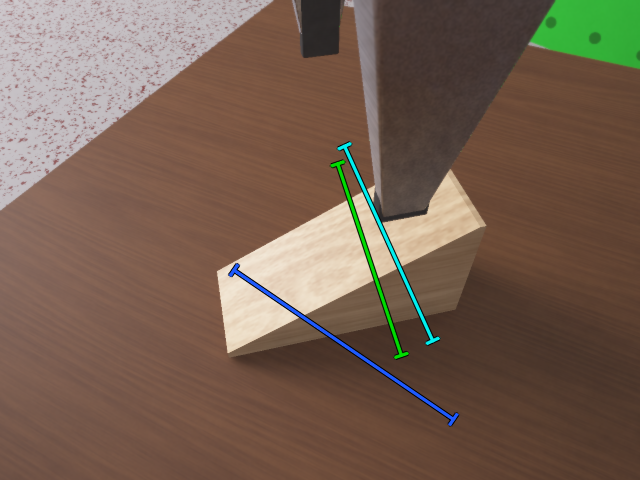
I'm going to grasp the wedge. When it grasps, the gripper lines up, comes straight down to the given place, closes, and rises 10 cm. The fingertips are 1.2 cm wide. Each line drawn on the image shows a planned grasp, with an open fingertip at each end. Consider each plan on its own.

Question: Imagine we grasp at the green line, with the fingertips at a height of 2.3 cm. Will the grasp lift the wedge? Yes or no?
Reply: Yes

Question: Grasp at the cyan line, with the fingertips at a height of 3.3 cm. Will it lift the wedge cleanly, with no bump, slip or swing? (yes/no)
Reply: yes
